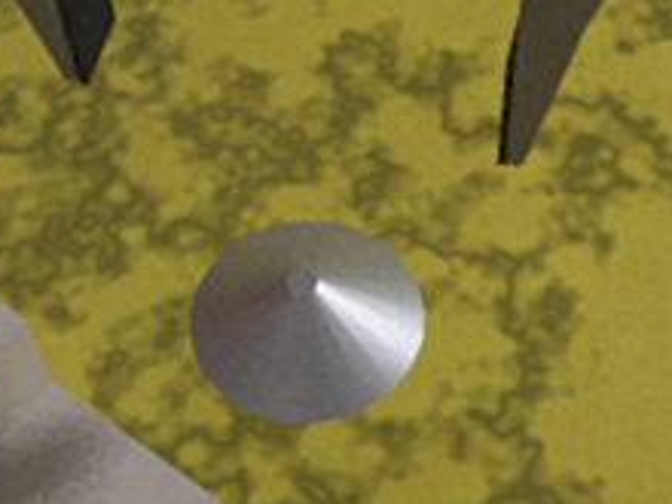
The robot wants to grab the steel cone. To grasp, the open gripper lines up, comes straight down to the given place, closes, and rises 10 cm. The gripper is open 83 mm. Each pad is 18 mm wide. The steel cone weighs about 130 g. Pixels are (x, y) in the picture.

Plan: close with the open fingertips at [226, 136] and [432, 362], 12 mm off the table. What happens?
It slips out of the fingers as they lift.
